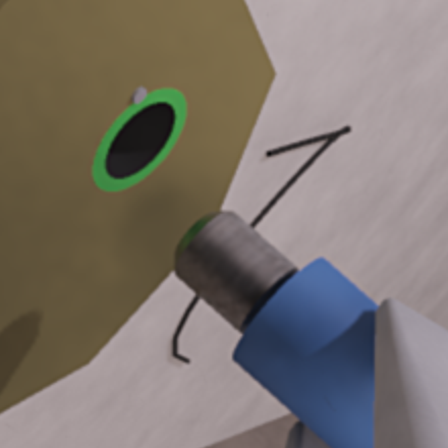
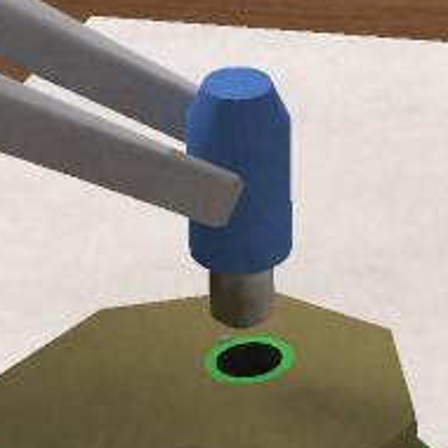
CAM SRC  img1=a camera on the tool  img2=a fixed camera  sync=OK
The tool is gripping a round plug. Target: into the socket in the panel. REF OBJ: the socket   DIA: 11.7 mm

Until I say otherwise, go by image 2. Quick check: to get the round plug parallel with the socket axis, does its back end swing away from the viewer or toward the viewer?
away
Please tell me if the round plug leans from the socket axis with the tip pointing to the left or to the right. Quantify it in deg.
left, 4°
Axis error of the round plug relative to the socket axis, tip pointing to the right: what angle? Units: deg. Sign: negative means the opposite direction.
-4
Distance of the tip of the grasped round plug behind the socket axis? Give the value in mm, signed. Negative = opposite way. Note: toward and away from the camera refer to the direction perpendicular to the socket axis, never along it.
-5.4
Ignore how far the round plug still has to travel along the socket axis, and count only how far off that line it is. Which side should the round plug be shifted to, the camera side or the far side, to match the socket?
The far side, 5.4 mm.
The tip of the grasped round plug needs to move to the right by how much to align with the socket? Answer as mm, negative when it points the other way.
0.4
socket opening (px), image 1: (140, 141)
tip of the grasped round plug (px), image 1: (195, 235)
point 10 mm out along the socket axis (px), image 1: (199, 191)
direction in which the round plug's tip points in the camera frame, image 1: [-0.75, -0.66, 0.04]
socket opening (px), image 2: (249, 359)
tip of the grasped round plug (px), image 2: (242, 316)
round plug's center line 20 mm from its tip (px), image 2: (240, 216)
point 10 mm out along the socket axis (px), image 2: (243, 310)
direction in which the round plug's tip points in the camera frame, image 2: [-0.06, 0.87, 0.50]
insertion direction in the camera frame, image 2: [0.02, 0.89, 0.45]
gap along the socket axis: 12.1 mm
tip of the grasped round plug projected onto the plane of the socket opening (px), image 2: (248, 376)
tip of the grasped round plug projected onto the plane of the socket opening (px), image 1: (127, 175)
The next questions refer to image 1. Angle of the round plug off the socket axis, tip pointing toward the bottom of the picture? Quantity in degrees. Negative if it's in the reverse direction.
0
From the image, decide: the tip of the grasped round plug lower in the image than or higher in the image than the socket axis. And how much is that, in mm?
lower, 4.4 mm
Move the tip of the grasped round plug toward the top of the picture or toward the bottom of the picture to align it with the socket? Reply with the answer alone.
up
